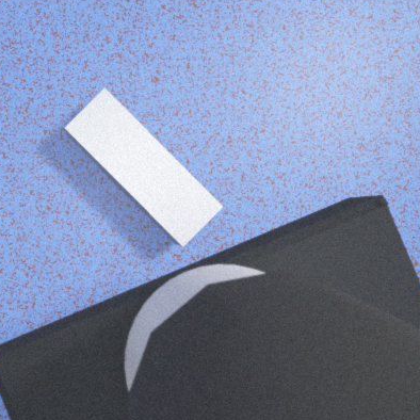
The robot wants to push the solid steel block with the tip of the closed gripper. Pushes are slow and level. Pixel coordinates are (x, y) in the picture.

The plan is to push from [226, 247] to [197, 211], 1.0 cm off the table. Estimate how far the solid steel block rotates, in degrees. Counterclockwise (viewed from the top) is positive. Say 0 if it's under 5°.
0
